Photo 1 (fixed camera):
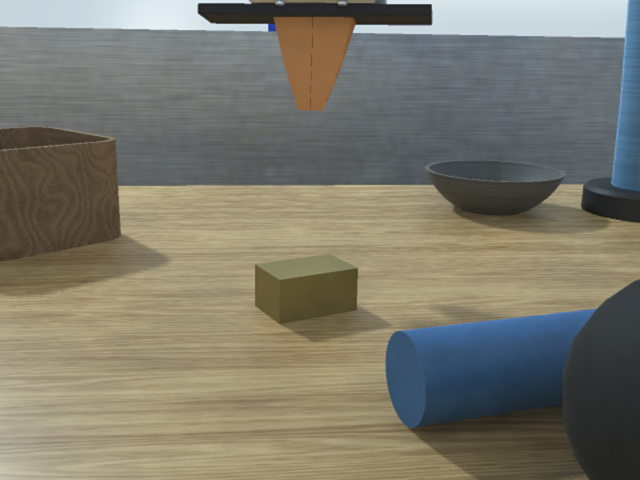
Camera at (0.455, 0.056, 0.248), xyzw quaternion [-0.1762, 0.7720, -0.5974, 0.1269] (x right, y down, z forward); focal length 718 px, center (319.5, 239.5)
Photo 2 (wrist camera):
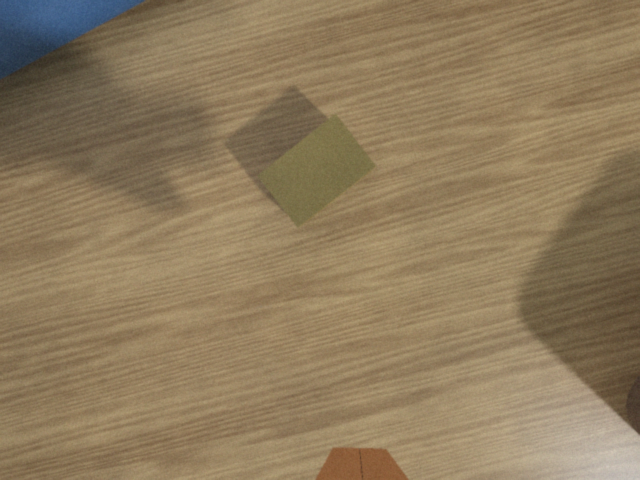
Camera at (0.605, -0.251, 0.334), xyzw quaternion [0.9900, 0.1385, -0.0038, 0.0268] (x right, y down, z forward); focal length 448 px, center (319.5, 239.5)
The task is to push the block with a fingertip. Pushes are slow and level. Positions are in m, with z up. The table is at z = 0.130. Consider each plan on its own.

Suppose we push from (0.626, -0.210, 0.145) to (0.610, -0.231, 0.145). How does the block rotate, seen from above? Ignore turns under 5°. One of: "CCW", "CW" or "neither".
CW

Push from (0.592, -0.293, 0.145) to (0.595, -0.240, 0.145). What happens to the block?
It slides along with almost no turn.

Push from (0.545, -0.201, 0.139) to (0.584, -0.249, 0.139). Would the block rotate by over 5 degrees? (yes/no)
yes

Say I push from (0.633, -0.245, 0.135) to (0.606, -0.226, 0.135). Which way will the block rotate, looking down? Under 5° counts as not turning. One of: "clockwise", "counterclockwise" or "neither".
counterclockwise

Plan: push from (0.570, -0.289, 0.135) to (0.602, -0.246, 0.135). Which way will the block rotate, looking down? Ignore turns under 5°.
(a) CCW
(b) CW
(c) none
a

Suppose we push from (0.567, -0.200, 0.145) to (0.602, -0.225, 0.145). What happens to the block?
It slides, and turns clockwise by about 35° (seen from above).

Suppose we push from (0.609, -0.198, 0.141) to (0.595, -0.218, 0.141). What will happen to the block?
It slides, and turns counterclockwise by about 25° (seen from above).

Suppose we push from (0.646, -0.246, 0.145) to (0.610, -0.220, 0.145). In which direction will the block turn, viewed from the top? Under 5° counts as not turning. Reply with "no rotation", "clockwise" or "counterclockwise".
counterclockwise

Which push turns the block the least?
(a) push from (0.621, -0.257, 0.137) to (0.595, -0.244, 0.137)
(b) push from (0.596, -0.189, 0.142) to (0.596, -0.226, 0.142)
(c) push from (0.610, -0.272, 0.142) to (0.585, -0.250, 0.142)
(b)
